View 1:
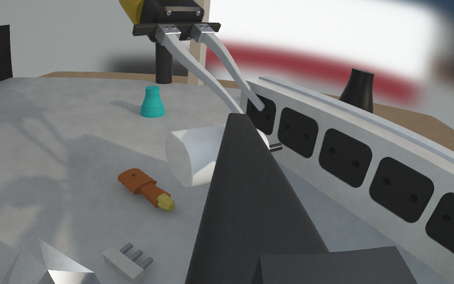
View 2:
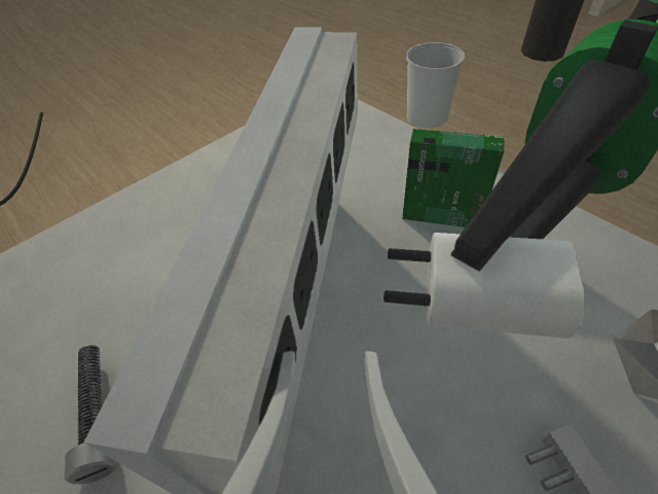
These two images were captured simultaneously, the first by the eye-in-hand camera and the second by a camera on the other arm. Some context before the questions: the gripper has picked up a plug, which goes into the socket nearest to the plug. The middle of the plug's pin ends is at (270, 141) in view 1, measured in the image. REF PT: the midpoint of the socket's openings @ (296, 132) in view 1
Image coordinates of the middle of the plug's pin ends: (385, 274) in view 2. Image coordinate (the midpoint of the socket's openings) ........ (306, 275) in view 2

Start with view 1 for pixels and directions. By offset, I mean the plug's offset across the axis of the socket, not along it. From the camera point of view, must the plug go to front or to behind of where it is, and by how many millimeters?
To behind, 3 mm
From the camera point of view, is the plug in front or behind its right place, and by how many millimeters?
In front, 3 mm
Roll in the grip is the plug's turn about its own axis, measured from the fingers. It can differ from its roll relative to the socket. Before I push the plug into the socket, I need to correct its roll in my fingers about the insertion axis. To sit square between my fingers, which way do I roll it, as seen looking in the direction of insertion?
Clockwise
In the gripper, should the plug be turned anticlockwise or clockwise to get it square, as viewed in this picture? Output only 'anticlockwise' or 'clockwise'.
clockwise
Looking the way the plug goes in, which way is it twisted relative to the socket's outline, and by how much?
Counterclockwise, 4°
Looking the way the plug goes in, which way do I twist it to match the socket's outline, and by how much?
Clockwise, 4°
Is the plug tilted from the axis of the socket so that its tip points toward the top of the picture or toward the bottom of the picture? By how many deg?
Down, 1°
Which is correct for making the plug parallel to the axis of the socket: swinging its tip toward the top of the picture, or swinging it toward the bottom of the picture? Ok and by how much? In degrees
Up, 1°
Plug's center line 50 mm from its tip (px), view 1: (199, 155)
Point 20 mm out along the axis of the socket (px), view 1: (276, 136)
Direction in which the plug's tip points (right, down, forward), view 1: [0.83, -0.14, 0.53]
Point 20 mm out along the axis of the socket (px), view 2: (359, 280)
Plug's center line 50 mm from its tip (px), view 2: (527, 285)
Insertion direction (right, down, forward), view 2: [-0.99, -0.09, 0.15]
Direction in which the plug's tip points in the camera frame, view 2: [-0.98, -0.07, 0.16]
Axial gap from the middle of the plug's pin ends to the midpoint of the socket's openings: 29 mm
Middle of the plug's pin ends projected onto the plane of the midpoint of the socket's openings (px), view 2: (308, 267)
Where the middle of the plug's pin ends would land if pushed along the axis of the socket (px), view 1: (300, 134)
